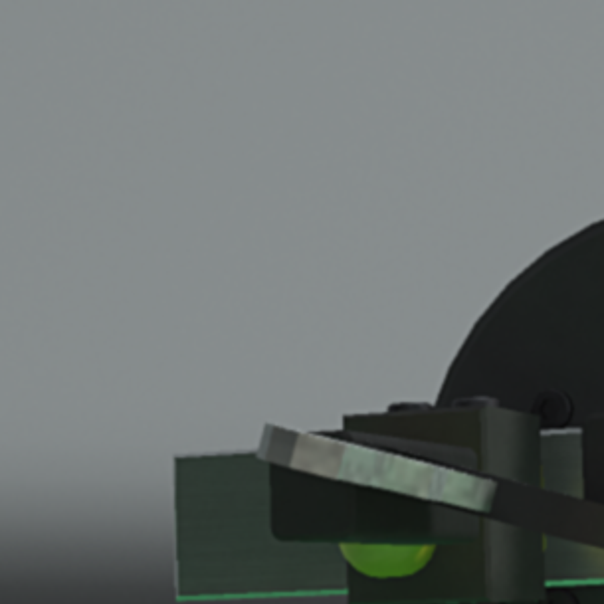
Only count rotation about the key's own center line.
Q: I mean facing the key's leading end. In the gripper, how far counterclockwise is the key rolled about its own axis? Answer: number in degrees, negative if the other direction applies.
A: -17
